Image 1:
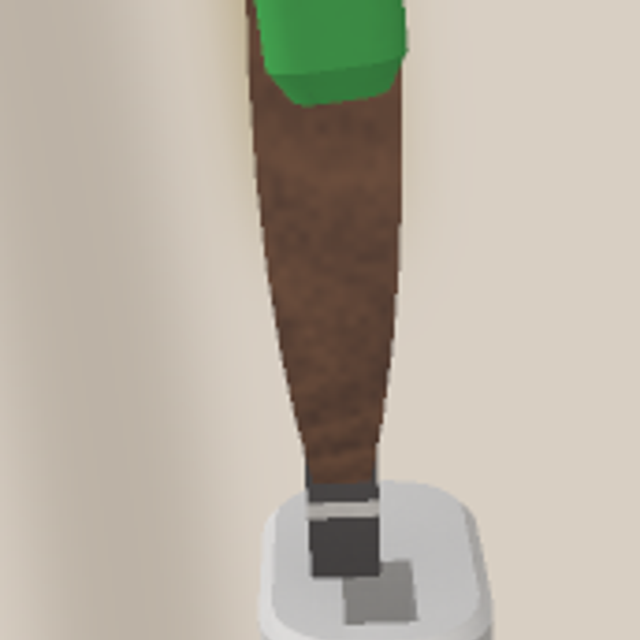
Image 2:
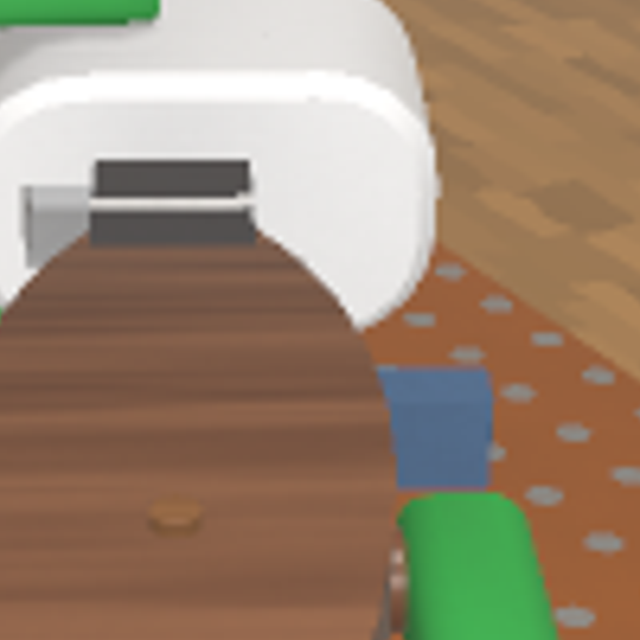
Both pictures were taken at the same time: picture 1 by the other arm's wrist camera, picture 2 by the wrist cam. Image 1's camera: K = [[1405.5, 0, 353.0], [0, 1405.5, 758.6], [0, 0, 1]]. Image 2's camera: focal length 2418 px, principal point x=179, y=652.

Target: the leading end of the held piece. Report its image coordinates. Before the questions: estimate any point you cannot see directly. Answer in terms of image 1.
x=345, y=550
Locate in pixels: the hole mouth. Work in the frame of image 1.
x=378, y=591
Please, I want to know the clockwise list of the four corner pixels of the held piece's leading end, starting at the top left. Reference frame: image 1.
x=313, y=525, x=374, y=523, x=379, y=576, x=313, y=579
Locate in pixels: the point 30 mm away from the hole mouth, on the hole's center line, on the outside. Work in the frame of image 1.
x=368, y=185
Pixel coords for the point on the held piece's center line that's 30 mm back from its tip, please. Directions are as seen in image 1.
x=328, y=148
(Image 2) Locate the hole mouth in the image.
x=101, y=226
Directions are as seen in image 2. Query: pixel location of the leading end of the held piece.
x=171, y=198
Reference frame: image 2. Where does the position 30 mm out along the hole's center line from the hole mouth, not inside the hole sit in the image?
x=91, y=496
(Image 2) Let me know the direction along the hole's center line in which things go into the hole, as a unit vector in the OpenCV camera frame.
[-0.01, -0.60, 0.80]
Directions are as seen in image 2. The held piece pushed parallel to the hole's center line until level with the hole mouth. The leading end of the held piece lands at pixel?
x=171, y=188
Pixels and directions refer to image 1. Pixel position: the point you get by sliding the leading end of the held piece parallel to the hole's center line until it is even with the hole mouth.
x=345, y=565
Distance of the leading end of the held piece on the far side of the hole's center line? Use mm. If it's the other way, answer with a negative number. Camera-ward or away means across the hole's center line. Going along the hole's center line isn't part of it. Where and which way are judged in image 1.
4.3
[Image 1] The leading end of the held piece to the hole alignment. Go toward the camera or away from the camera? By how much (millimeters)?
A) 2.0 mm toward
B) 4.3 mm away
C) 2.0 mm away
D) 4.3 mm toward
D
